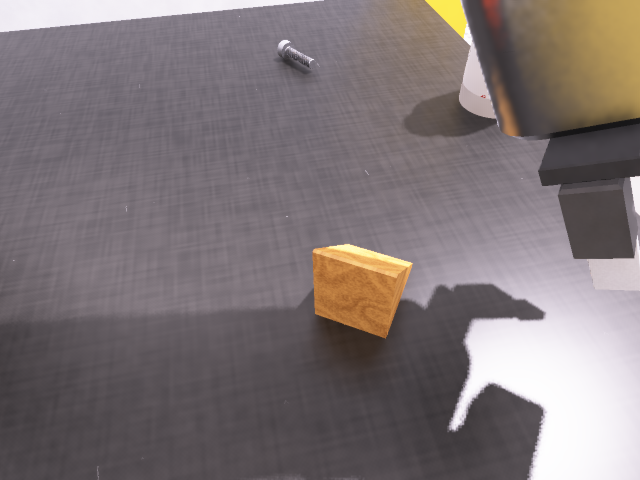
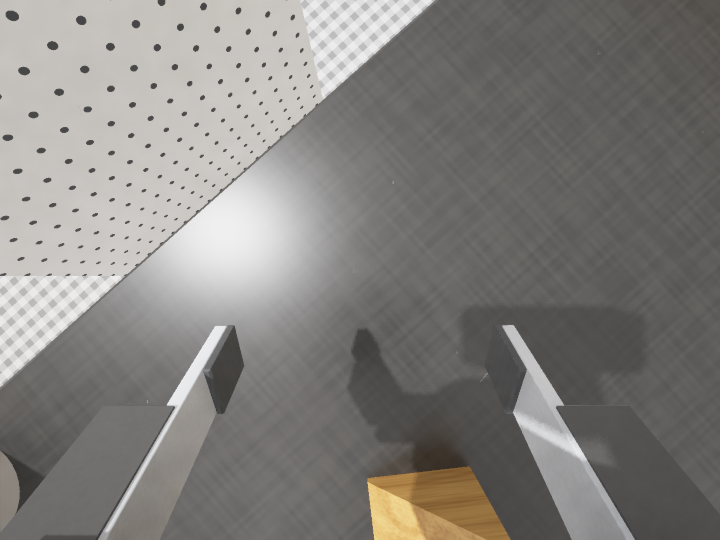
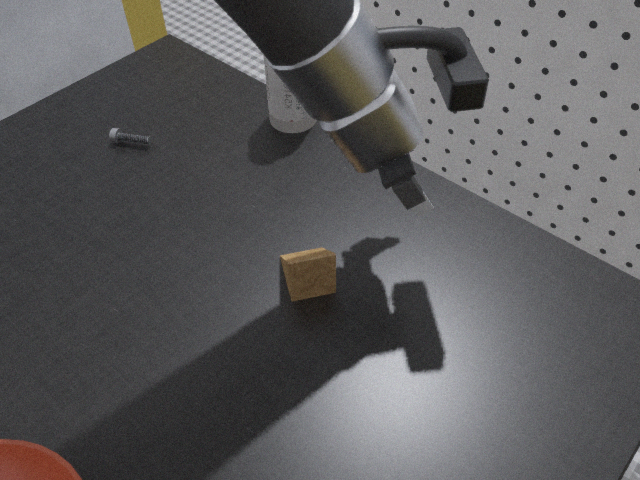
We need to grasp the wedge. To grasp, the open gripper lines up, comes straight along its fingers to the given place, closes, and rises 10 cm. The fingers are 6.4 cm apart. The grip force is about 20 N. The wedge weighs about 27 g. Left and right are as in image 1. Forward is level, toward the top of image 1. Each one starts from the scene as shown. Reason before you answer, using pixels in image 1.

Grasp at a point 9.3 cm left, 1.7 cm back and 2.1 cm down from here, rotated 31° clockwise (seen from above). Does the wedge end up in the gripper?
Open fingertips: (307, 328) and (444, 260)
Their height above the table: 4.9 cm
Way in: clear.
The fingers overlap it by 0.1 cm from their tips.
They meet a corner or a slope.
That's too steep for friction to hold.
Answer: No.

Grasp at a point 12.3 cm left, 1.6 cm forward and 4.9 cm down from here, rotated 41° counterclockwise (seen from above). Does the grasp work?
Open fingertips: (295, 225) and (320, 328)
Their height above the table: 2.1 cm
Way in: clear.
The fingers overlap it by 0.9 cm from their tips.
They meet a corner or a slope.
That's too steep for friction to hold.
Answer: No
